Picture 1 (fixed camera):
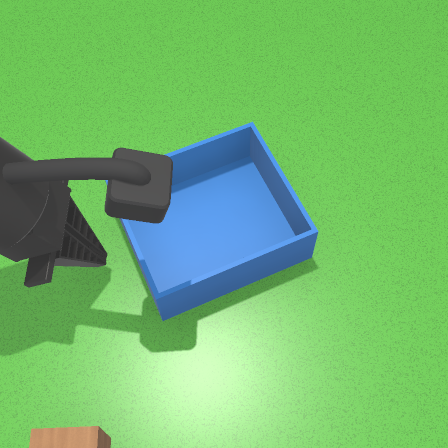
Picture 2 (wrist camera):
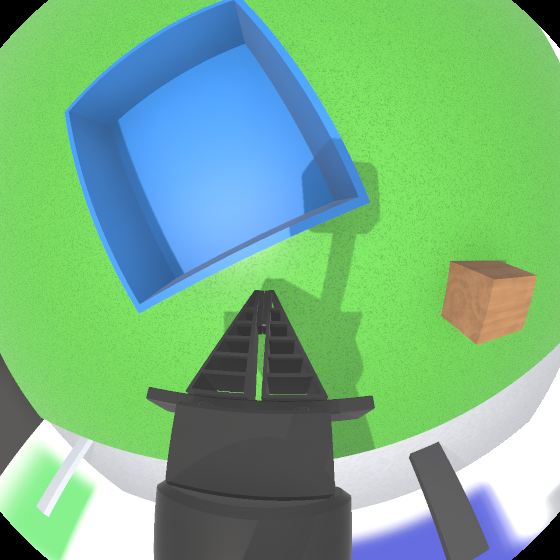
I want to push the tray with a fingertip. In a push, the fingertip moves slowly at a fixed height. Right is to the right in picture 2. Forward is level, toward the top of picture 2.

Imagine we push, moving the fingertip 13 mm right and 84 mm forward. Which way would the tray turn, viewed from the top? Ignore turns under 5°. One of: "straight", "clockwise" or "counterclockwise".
counterclockwise
